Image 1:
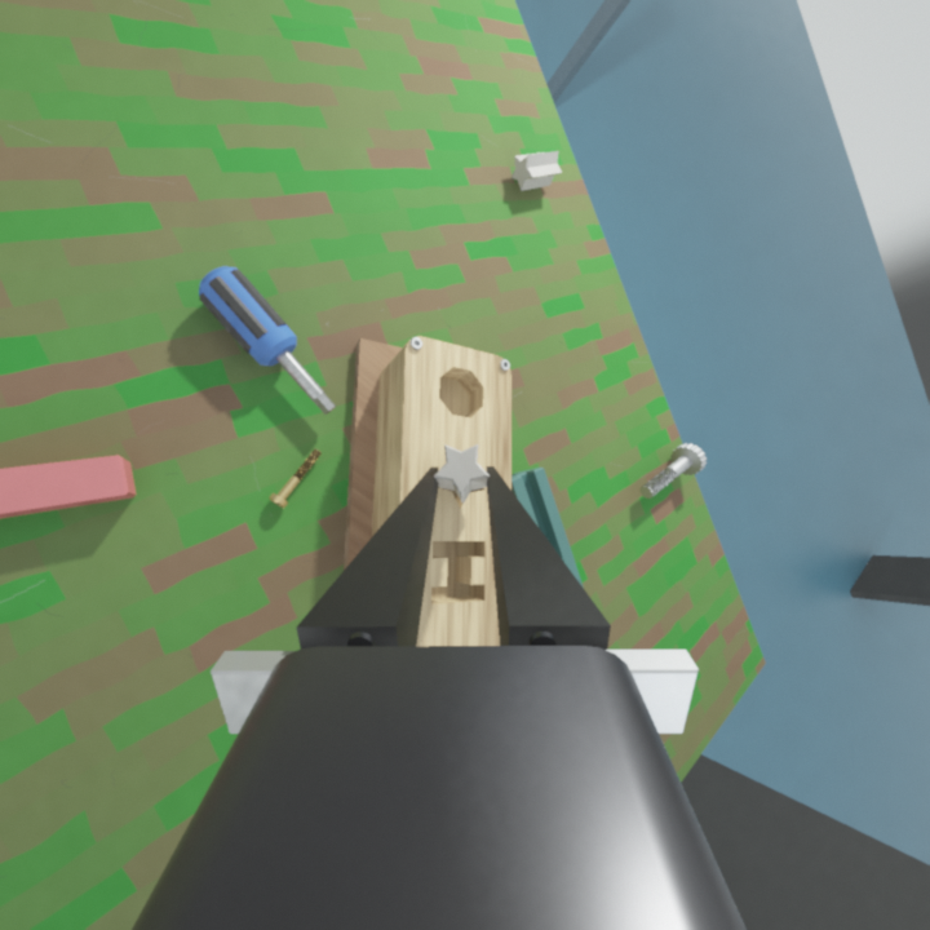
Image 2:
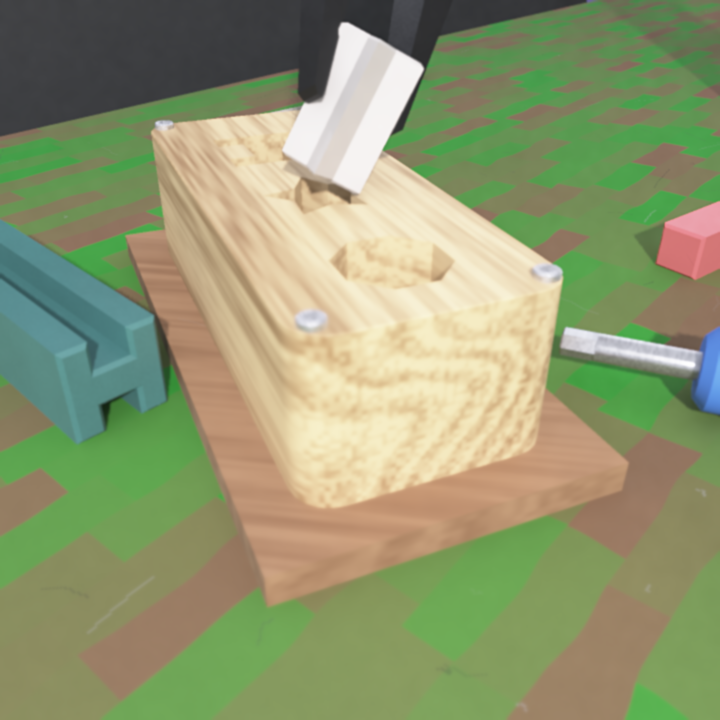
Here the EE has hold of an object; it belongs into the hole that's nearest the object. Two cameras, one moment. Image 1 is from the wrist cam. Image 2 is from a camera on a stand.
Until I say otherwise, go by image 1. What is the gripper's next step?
Tilt the object's tail end 9 degrees toward the bottom of the picture and 28 degrees to the far side, pivoting on its leading end. Shift the object 2 mm to the far side. Then push it straight in.
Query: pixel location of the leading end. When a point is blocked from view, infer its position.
(463, 479)
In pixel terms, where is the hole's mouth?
(460, 478)
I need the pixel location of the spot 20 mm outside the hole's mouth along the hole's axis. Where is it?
(480, 474)
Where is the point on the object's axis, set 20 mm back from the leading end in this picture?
(462, 473)
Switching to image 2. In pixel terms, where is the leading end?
(322, 173)
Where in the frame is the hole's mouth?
(319, 194)
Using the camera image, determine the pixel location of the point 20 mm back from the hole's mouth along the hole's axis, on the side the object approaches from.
(317, 121)
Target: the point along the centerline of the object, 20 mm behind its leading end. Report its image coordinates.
(355, 106)
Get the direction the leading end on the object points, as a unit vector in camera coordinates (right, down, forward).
[-0.46, 0.83, 0.32]
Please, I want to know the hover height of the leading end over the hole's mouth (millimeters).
5
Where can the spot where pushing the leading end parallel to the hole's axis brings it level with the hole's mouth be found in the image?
(322, 192)
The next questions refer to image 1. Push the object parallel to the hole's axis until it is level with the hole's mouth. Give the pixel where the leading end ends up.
(458, 481)
